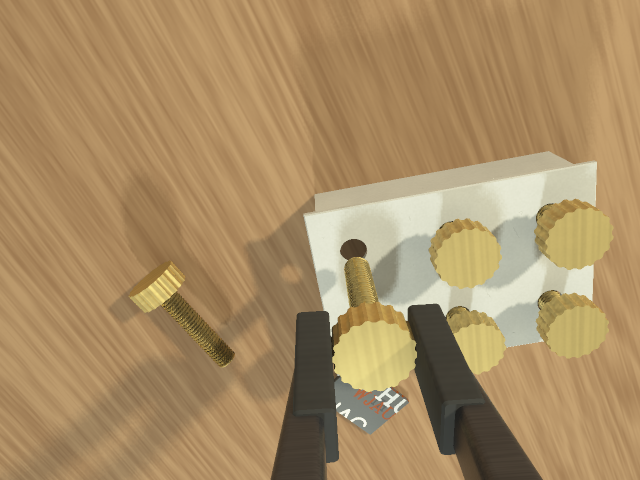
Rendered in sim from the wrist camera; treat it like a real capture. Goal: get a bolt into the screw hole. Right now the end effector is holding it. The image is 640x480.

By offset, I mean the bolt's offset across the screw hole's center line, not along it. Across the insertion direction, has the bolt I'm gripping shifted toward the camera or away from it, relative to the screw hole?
It has shifted away from the camera.

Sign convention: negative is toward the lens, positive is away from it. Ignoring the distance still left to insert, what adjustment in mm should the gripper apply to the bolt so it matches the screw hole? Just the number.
-0.9

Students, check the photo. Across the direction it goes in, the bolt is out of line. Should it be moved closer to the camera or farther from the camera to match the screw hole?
Closer
